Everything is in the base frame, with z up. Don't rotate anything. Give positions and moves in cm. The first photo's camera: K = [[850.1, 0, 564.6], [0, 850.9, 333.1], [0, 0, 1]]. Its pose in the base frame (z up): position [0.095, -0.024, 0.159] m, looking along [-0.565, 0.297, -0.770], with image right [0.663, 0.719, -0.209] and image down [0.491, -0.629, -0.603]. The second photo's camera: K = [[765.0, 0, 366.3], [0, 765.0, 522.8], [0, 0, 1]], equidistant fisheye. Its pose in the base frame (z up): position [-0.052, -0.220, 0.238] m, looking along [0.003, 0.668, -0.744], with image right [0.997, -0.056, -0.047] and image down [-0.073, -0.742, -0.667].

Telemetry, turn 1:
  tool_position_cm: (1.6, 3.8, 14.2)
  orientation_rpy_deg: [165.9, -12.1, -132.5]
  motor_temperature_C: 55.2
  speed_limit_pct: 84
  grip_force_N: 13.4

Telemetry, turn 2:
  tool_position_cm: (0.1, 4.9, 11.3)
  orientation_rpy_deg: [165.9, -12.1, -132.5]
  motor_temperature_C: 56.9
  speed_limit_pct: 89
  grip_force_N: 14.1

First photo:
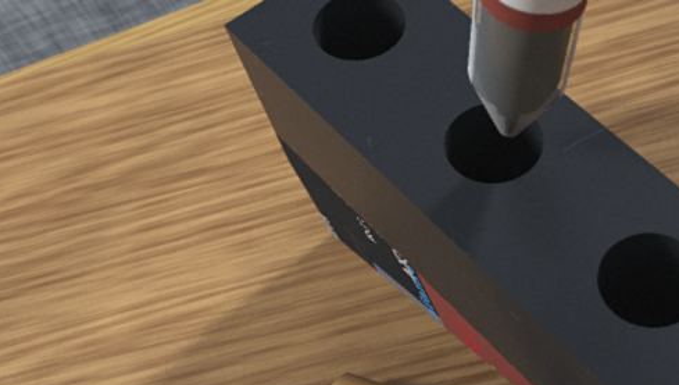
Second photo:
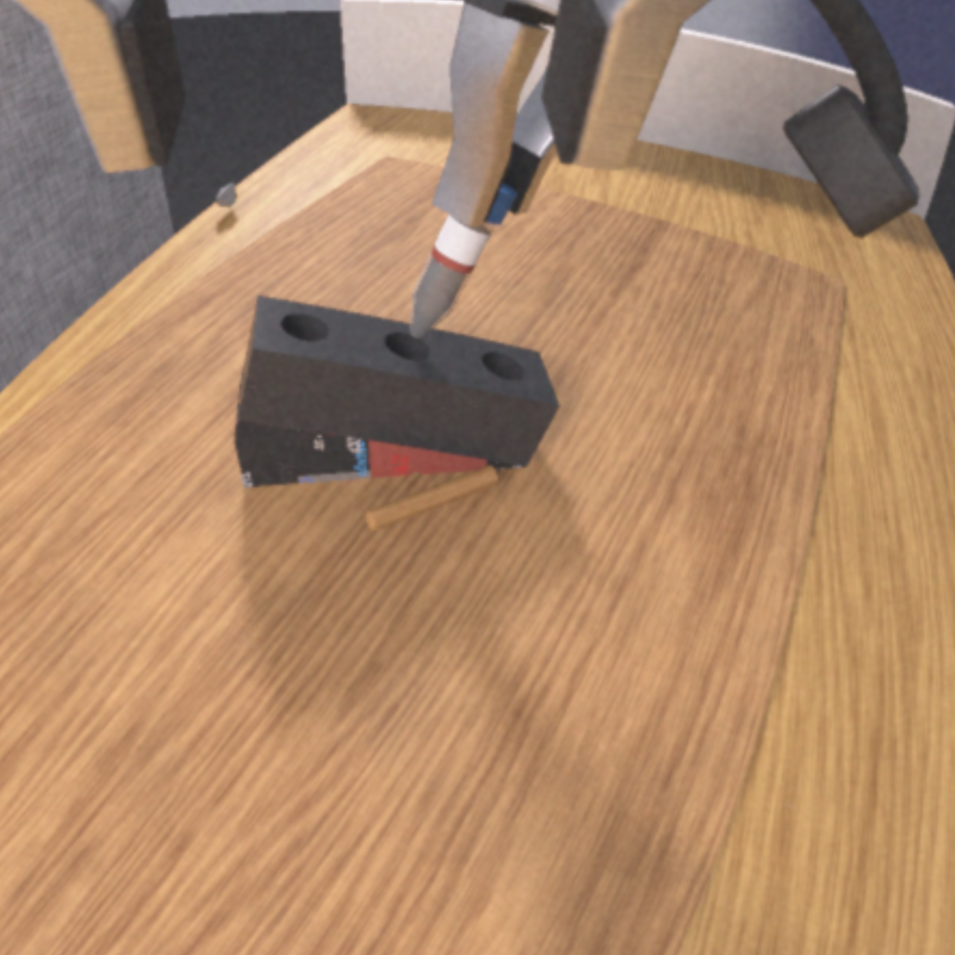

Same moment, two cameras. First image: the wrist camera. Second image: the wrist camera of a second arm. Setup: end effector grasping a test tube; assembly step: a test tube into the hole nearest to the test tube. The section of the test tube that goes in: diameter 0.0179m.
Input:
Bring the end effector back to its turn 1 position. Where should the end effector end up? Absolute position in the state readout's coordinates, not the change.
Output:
(1.6, 3.8, 14.2)
